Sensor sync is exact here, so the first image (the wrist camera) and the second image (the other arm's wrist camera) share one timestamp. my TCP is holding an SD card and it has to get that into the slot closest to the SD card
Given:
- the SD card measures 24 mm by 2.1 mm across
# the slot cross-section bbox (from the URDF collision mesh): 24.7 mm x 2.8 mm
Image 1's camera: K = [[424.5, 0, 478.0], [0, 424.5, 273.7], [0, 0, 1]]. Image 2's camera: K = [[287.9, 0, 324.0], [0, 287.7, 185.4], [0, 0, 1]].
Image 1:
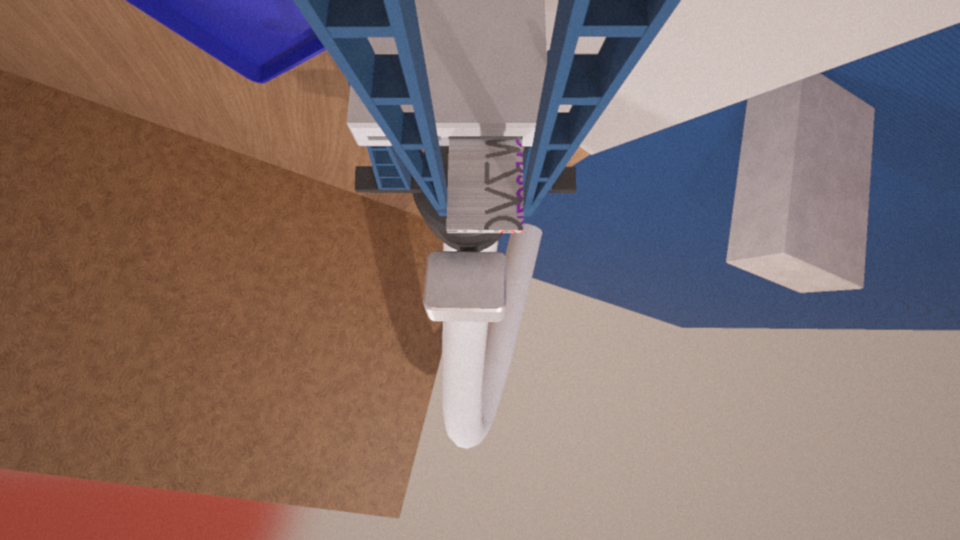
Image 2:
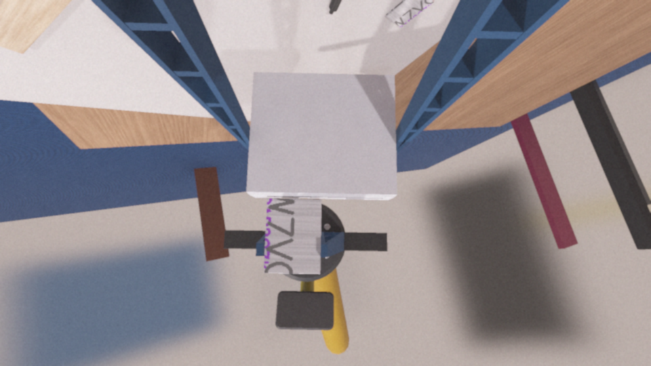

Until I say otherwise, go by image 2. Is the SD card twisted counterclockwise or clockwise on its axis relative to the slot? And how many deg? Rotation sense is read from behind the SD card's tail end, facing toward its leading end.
0 deg
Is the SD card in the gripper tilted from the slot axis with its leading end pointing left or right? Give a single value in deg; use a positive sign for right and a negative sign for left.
0
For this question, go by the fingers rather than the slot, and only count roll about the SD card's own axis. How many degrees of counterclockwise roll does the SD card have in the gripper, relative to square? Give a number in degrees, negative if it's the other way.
0
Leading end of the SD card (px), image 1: (485, 140)
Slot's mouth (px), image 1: (485, 138)
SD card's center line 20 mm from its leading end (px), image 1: (485, 196)
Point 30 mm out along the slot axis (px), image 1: (485, 222)
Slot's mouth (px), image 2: (294, 196)
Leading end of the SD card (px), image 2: (294, 198)
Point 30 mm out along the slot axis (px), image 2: (292, 266)
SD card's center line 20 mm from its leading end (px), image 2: (293, 244)
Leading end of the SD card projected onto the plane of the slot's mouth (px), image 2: (294, 196)
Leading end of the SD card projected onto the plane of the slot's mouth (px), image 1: (485, 138)
